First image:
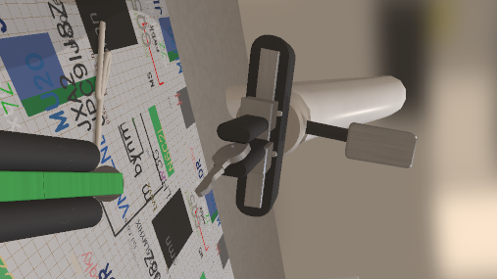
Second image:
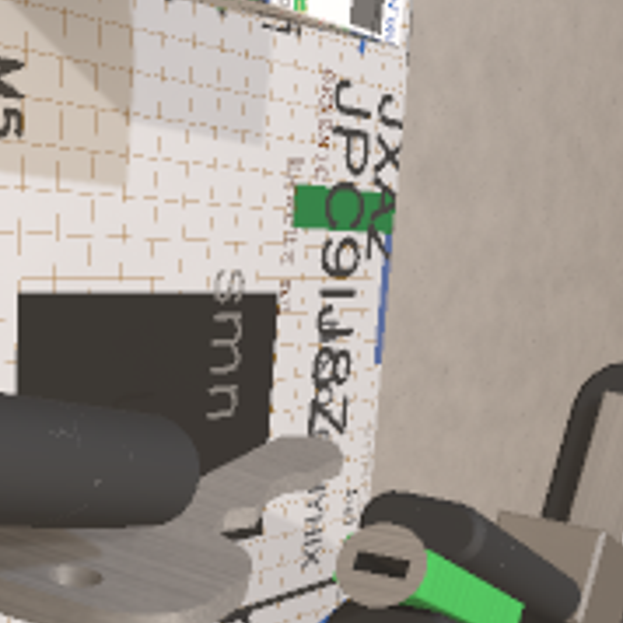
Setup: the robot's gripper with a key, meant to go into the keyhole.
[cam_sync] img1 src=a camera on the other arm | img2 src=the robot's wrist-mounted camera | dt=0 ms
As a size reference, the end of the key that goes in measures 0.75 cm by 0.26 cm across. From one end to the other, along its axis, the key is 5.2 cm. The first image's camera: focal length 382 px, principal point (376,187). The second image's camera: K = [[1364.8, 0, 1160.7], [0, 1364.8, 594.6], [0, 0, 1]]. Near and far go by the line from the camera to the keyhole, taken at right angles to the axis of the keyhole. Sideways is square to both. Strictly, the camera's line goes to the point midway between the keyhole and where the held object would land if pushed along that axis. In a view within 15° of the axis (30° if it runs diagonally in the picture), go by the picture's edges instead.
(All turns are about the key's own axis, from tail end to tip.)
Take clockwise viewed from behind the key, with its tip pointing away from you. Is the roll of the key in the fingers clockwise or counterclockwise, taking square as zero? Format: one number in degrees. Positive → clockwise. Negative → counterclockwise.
22
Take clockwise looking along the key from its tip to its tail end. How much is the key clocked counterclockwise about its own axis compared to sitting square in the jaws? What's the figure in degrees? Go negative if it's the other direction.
22
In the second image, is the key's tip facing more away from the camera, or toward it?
away
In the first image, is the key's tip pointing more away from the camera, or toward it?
toward
